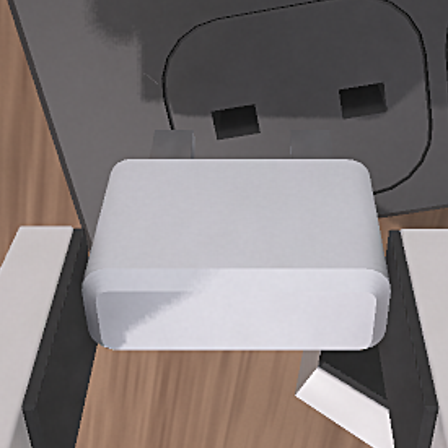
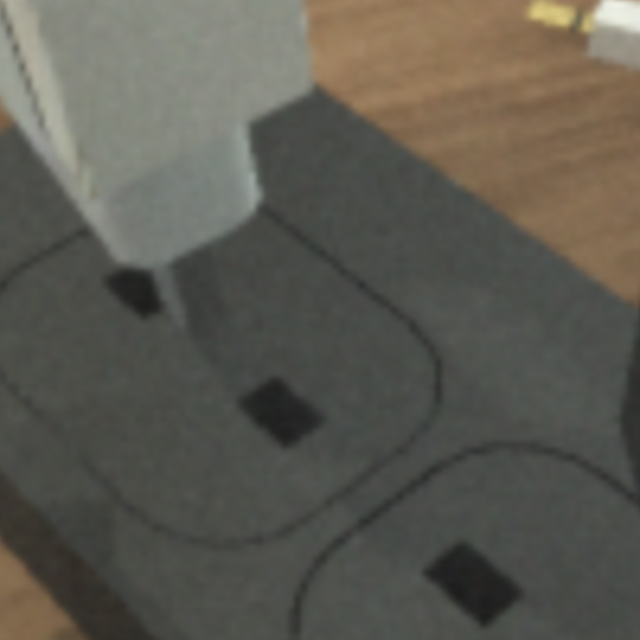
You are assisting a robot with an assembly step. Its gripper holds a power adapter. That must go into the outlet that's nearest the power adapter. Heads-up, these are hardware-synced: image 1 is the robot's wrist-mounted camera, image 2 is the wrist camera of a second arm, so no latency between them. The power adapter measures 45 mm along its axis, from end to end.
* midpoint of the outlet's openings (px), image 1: (299, 111)
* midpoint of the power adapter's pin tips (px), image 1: (242, 139)
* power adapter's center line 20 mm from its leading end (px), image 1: (240, 207)
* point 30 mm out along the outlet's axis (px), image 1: (304, 184)
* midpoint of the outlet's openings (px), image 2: (208, 348)
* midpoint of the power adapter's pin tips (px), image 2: (142, 242)
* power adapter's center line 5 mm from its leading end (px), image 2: (132, 208)
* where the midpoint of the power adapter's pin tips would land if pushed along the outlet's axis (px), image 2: (148, 297)
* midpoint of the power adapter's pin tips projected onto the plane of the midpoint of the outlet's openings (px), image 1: (244, 122)

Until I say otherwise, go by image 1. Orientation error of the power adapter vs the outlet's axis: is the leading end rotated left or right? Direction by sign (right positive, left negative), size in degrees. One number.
-1

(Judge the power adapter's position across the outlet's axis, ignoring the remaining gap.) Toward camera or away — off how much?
2.0 mm away from the camera.

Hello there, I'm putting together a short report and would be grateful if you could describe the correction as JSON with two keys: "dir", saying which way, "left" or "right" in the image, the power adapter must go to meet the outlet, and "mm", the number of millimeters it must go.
{"dir": "right", "mm": 9.4}

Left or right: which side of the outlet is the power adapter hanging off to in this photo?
left

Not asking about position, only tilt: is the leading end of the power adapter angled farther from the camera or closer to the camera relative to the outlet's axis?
closer

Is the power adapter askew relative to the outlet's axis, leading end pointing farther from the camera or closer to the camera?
closer

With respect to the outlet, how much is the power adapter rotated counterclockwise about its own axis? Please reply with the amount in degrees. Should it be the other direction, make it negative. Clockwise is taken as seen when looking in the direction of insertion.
-11

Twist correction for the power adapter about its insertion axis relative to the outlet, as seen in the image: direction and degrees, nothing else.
counterclockwise 11°

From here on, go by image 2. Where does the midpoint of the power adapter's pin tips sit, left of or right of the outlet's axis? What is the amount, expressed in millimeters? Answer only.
5.7 mm left

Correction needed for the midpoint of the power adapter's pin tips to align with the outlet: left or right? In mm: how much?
5.7 mm right
